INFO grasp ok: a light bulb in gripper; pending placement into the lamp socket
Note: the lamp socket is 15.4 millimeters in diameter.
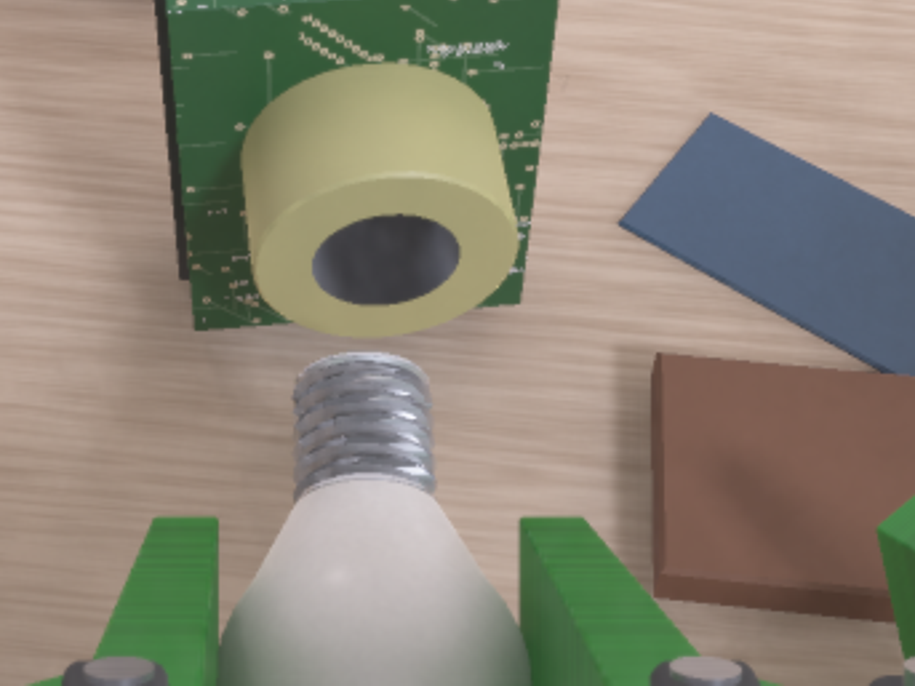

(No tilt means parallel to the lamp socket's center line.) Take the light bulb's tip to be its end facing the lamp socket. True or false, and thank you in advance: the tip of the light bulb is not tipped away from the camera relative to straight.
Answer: True

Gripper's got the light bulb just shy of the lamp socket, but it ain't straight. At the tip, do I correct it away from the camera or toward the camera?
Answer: Away

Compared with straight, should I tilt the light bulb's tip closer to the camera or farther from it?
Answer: Farther from the camera.

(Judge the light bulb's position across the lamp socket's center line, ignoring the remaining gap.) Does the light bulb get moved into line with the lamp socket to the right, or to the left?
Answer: right

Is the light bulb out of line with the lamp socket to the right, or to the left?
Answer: left

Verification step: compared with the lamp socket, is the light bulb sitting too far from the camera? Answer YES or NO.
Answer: YES

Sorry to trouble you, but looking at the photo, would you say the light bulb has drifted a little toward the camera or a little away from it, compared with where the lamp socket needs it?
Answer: away

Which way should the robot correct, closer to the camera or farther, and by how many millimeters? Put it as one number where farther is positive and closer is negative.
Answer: -2 mm

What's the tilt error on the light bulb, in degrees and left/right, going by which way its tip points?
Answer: 5° right

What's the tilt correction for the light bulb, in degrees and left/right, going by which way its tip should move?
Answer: 5° left
